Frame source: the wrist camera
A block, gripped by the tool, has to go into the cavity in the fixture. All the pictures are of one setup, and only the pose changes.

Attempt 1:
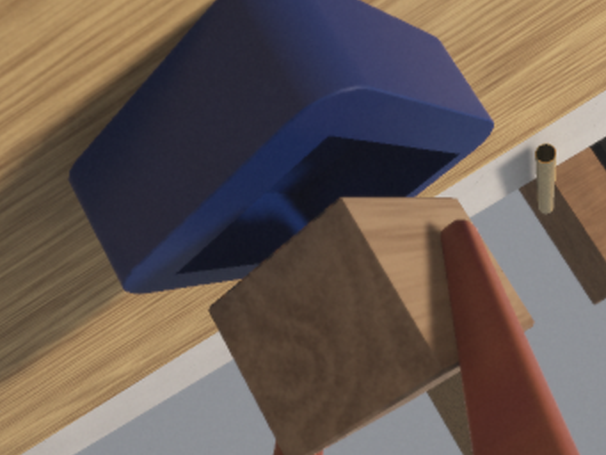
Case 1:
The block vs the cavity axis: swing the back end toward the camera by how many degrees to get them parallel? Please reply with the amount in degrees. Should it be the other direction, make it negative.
0
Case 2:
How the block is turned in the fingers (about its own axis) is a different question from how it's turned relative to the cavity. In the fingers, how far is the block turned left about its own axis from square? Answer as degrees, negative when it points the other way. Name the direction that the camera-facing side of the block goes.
0
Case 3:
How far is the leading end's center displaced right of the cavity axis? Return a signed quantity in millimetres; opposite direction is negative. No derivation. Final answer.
-2.2
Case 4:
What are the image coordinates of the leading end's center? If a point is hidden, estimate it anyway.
[342, 246]
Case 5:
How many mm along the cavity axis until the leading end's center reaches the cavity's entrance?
8.2 mm

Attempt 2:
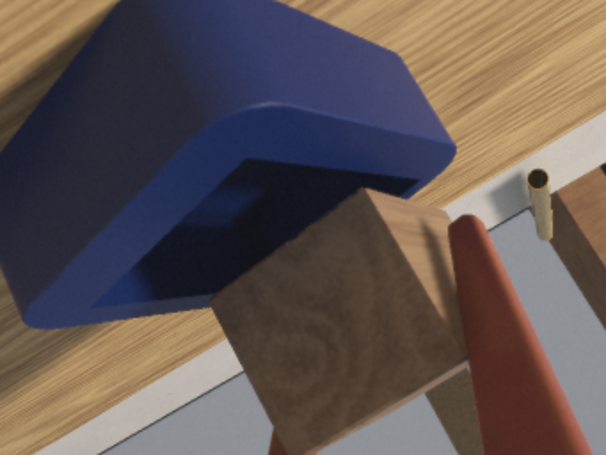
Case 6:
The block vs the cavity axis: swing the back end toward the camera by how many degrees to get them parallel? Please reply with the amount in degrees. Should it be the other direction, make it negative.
2
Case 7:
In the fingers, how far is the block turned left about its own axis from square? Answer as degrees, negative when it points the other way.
-10
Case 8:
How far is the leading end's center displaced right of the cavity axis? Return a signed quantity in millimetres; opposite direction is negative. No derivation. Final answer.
10.9
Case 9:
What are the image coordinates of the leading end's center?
[339, 248]
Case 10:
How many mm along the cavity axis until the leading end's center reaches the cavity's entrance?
4.3 mm

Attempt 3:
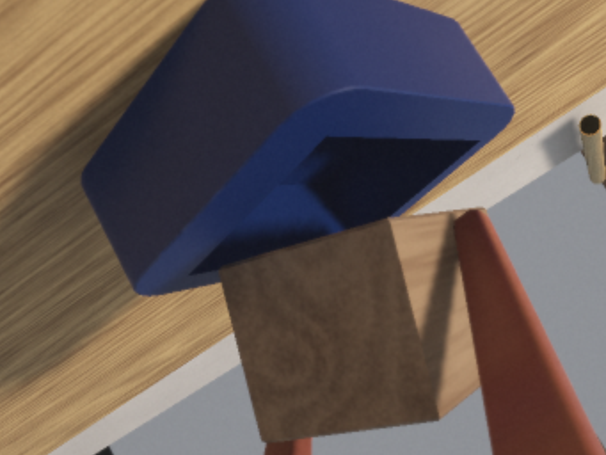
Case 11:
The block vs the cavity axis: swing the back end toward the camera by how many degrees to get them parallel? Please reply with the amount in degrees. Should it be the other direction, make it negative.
12
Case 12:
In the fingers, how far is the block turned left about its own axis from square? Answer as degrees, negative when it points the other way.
-1
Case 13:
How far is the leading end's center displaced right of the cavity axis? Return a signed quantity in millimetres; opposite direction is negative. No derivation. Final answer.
0.0
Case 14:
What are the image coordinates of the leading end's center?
[363, 233]
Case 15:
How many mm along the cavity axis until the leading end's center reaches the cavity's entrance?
7.5 mm

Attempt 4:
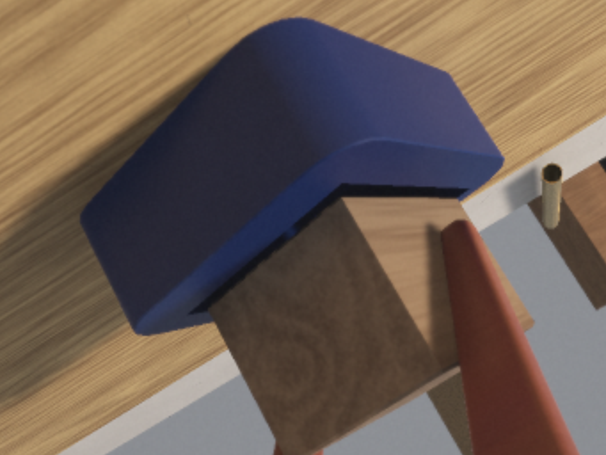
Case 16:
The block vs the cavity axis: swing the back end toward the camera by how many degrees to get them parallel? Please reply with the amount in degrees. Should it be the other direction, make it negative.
0
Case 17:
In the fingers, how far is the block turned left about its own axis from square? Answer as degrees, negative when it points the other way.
0
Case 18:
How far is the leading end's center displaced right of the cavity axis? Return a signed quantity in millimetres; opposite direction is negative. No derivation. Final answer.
0.0
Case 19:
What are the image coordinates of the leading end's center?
[342, 246]
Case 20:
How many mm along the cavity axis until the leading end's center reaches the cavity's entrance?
0.1 mm

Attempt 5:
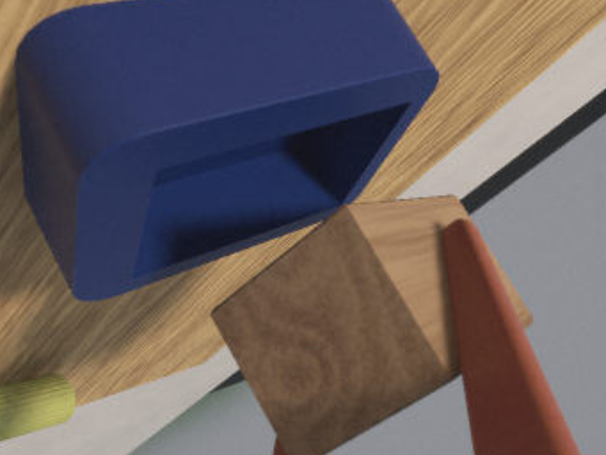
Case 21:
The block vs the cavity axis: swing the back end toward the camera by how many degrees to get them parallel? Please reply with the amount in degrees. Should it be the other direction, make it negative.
2
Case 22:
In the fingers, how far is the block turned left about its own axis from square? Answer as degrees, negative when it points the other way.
0
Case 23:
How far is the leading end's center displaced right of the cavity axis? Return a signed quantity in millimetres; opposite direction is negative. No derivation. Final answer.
7.5
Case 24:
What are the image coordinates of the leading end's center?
[342, 246]
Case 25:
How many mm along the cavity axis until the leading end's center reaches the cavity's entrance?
16.8 mm

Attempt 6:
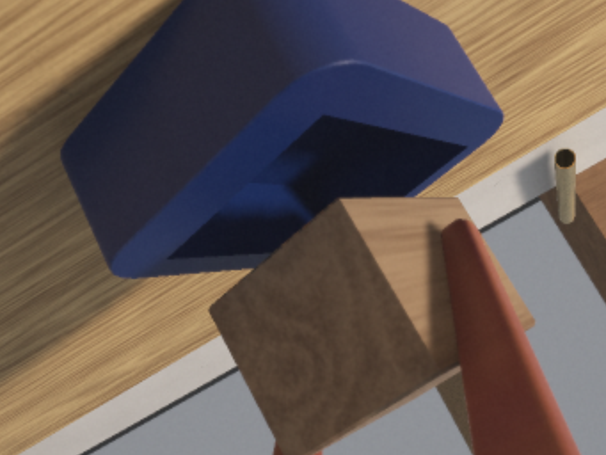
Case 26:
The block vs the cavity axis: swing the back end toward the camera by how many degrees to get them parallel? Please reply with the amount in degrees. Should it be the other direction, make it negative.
2
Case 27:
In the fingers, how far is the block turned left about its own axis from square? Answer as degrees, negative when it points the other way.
1
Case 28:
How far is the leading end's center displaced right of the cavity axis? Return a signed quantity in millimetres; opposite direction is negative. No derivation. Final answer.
-2.9
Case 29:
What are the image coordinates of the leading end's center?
[342, 246]
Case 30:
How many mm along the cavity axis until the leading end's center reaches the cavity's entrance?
8.3 mm

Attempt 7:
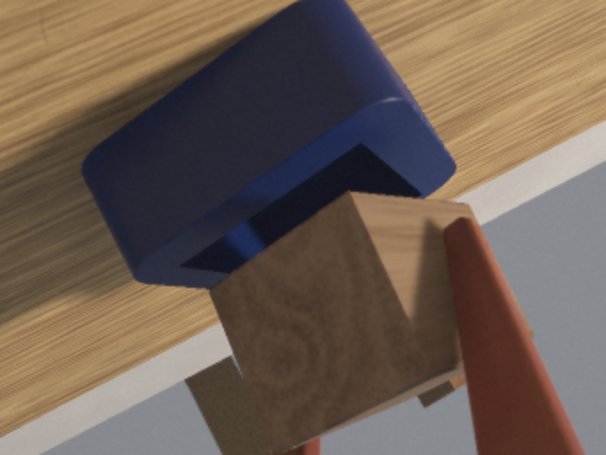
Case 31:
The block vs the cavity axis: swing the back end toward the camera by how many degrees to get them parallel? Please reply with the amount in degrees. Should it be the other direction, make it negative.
0
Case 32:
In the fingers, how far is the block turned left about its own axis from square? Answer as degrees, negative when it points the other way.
0
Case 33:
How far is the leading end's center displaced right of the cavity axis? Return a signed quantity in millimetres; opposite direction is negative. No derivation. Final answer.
4.0
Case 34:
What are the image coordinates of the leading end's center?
[348, 241]
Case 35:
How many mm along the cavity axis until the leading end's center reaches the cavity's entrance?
9.7 mm

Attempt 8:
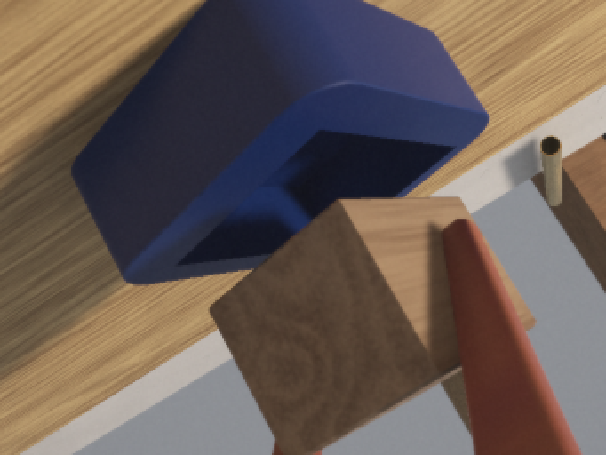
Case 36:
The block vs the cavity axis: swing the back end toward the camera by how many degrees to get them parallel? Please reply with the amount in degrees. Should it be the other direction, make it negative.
0
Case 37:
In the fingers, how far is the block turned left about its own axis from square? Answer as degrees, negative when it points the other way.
1
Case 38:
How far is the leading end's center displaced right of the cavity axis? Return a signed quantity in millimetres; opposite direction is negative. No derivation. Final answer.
-2.1
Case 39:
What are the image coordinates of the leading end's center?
[343, 245]
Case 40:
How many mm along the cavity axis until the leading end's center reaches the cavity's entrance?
10.7 mm
